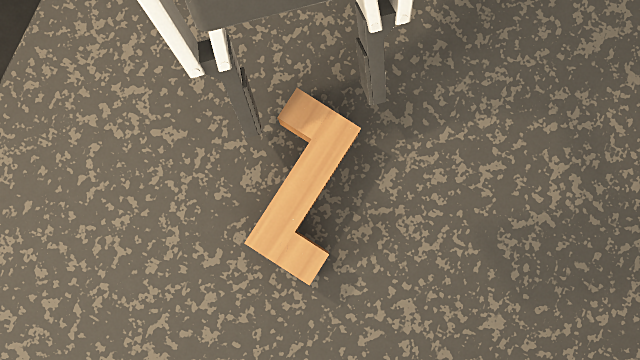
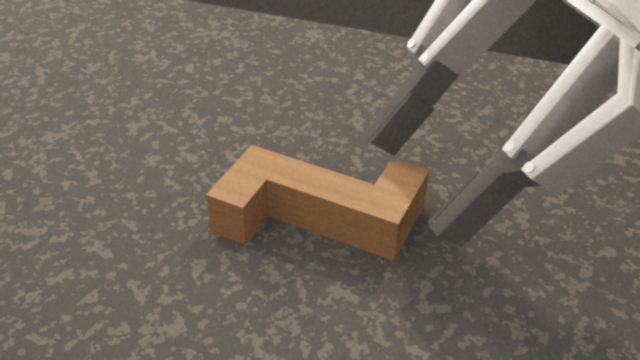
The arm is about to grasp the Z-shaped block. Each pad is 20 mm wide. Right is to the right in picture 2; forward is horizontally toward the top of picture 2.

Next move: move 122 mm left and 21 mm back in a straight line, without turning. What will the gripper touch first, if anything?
The Z-shaped block
